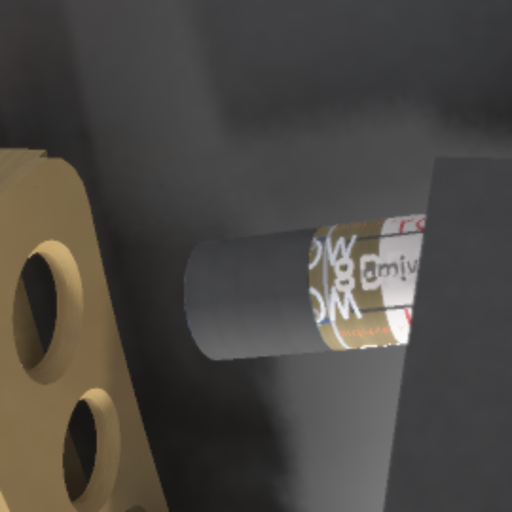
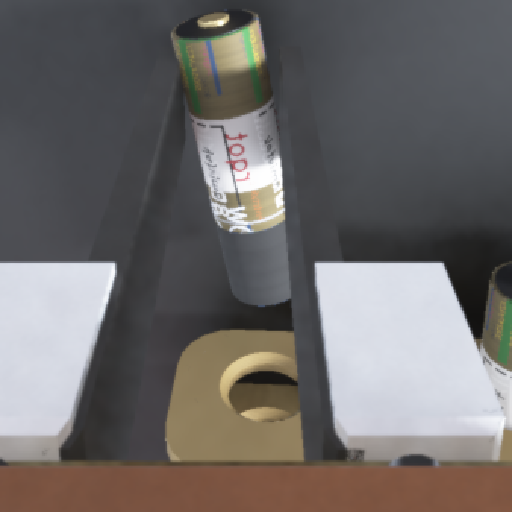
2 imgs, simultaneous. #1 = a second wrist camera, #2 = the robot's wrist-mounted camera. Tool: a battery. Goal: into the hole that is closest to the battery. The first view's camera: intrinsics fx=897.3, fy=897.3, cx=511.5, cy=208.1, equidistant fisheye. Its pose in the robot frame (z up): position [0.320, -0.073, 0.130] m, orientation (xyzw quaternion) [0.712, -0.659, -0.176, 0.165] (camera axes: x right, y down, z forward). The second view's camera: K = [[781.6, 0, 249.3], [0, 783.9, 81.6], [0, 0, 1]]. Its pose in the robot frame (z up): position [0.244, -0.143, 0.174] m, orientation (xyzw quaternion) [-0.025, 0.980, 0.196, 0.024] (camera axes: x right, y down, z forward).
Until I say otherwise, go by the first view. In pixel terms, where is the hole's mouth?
(50, 312)

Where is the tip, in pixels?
(209, 300)

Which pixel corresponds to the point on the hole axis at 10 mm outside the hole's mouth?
(105, 317)

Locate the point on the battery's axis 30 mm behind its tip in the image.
(395, 281)

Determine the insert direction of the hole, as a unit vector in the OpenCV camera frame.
[-1.00, -0.04, 0.02]

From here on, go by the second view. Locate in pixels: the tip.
(269, 281)

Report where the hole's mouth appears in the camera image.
(266, 385)

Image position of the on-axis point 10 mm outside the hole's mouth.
(266, 352)

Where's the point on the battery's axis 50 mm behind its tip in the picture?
(228, 89)

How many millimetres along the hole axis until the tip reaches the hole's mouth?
25 mm

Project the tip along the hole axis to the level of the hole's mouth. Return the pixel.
(268, 365)

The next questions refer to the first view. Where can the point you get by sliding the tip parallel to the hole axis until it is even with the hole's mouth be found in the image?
(68, 290)

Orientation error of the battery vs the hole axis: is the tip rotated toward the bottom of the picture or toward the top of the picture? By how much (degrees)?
down, 8.4°

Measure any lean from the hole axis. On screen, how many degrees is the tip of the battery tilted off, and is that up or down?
8.4°, down

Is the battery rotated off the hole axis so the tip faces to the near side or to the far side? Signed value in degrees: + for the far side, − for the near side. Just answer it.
6.4

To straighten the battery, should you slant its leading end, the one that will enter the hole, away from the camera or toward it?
toward

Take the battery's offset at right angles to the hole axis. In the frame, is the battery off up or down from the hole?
up

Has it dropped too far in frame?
No

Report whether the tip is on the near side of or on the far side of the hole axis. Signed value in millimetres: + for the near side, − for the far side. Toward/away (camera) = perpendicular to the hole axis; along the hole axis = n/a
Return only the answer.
-6

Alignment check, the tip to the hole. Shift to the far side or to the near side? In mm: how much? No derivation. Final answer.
near side, 6 mm
